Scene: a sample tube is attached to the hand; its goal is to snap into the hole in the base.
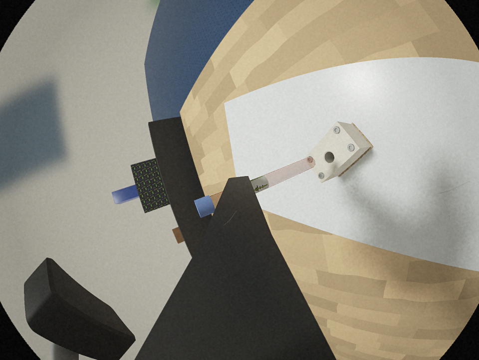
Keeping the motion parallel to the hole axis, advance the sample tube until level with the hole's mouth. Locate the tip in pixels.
(333, 156)
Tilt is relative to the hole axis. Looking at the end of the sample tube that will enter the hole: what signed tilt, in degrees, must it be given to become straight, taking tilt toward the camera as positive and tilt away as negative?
-12°
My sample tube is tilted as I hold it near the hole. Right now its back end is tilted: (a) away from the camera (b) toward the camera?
a
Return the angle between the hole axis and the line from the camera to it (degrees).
28
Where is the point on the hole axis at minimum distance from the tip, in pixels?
(306, 162)
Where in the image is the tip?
(311, 161)
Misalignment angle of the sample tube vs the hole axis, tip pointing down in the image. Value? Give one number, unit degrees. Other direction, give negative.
-8
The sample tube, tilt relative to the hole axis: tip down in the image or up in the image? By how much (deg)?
8° up
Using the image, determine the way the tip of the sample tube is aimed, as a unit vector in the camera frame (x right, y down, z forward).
[0.89, -0.33, 0.32]
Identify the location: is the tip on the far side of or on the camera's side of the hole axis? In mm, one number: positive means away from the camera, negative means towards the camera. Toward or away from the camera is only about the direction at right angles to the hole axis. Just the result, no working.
-5
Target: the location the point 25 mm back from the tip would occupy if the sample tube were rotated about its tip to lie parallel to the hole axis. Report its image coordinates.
(290, 166)
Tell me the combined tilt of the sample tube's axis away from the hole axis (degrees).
14
